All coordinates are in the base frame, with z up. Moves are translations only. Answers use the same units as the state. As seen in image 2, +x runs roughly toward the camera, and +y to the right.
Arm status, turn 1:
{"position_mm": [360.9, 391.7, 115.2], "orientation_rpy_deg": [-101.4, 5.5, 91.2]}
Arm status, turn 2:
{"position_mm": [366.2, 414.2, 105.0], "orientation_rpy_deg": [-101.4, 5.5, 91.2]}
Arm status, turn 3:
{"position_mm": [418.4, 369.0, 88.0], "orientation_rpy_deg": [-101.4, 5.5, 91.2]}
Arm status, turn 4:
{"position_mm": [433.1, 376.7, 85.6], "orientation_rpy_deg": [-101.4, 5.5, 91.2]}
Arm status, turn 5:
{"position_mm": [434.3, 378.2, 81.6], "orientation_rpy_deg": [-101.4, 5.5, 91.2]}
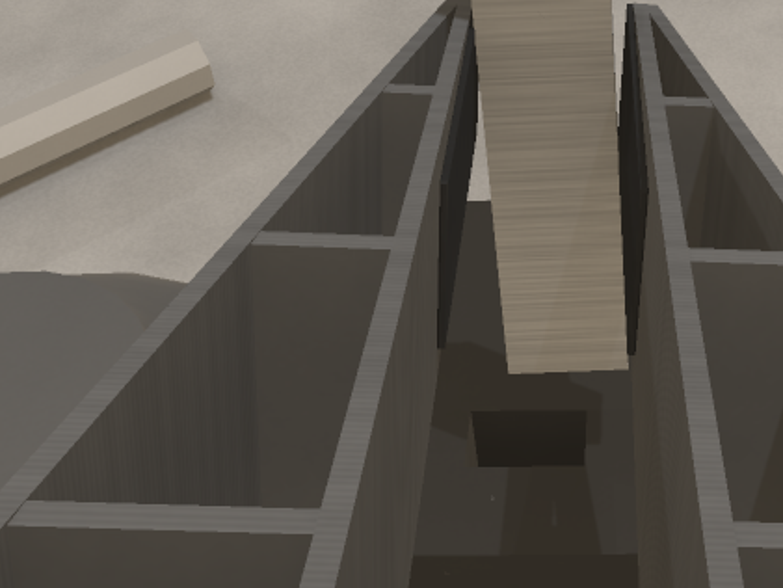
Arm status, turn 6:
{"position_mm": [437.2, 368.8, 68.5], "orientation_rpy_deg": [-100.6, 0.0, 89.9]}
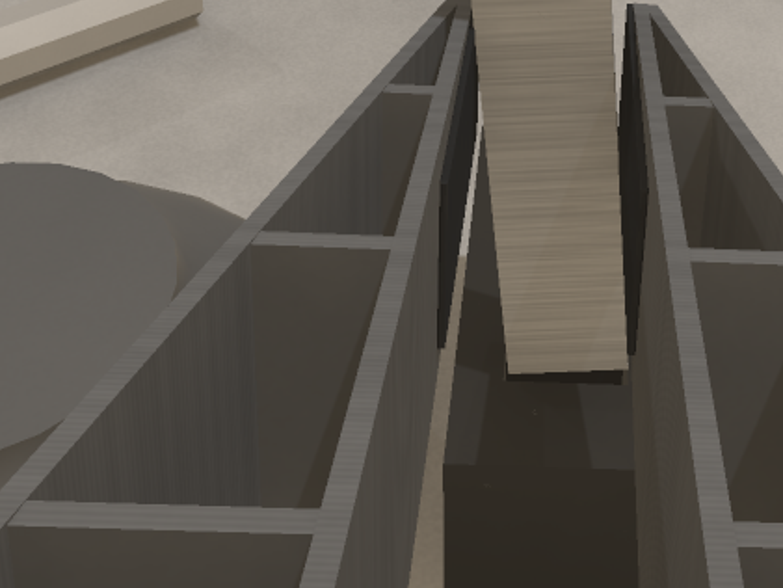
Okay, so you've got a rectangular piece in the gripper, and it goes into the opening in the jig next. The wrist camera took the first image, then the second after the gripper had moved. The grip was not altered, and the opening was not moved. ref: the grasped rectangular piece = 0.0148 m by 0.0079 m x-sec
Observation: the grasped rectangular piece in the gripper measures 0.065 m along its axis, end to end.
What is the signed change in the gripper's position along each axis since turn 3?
[18.8, -0.2, -19.5]

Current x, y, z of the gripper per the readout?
[437.2, 368.8, 68.5]
